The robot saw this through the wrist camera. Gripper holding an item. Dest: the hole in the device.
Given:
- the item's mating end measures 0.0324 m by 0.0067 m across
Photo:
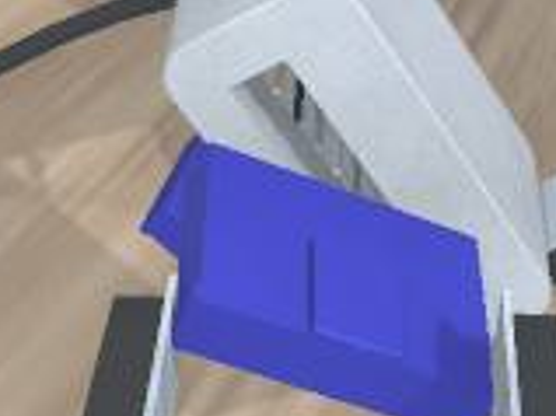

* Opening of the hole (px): [336, 181]
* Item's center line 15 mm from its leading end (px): [336, 308]
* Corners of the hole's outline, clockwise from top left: [228, 88], [285, 60], [436, 267], [382, 290]
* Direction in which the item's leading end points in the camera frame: [-0.02, -0.63, 0.78]
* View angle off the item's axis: 43 deg
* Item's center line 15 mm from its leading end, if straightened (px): [330, 302]
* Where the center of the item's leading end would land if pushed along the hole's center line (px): [333, 201]
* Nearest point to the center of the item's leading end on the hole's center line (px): [336, 189]
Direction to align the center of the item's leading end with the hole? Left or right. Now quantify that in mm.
0.3 mm right
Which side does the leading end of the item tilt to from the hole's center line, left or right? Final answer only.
Left
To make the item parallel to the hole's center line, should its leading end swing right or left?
Right
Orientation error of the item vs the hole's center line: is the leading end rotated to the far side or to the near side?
Near side
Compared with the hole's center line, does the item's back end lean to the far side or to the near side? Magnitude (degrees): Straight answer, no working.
3 deg to the far side
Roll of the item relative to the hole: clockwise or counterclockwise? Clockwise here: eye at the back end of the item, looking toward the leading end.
Counterclockwise
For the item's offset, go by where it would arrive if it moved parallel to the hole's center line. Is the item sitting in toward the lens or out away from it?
out
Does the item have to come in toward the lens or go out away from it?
in
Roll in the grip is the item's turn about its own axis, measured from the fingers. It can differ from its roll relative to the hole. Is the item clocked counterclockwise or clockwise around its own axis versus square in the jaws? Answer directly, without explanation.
Clockwise
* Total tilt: 4 deg
